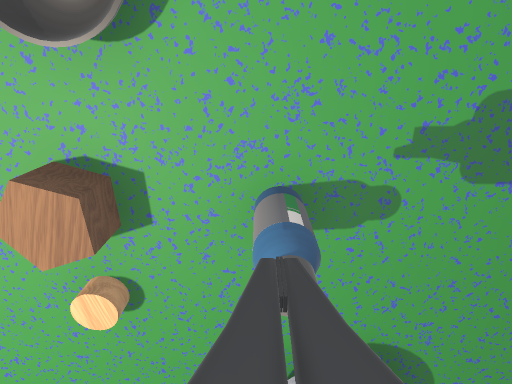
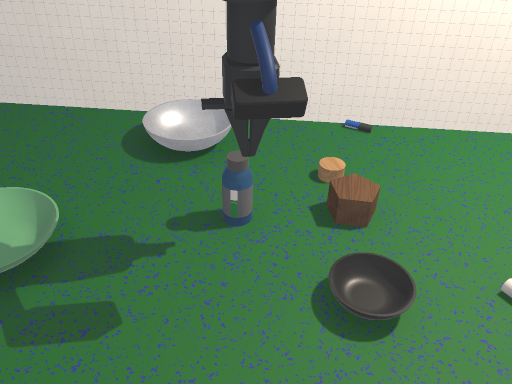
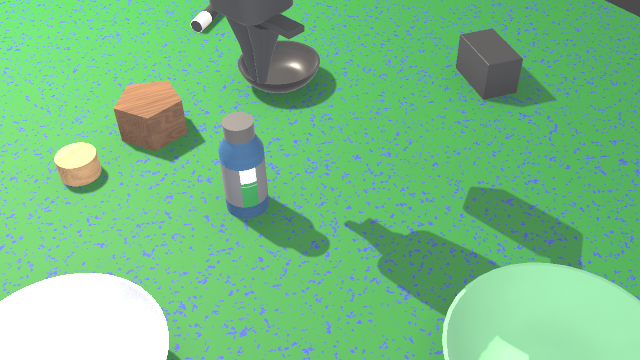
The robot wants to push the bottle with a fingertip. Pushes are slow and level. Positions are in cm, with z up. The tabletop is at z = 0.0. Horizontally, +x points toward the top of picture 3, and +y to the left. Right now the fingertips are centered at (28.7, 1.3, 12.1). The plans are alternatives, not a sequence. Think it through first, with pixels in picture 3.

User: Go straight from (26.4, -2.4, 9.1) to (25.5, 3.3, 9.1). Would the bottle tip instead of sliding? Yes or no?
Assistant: Center of mass: (243, 169)
Path: (301, 122) to (237, 129)
The push is 9.1 cm up, and the edge of the base is 2.1 cm past the center of mass.
Tipping takes table friction over about 0.2, and most tables have more.
Answer: Yes

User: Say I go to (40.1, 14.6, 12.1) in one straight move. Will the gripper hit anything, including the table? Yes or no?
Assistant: Path of the gripper's tip: (258, 80) to (136, 20)
Height above the table: 12.1 cm to 12.1 cm
Nothing is in the way.
Answer: No
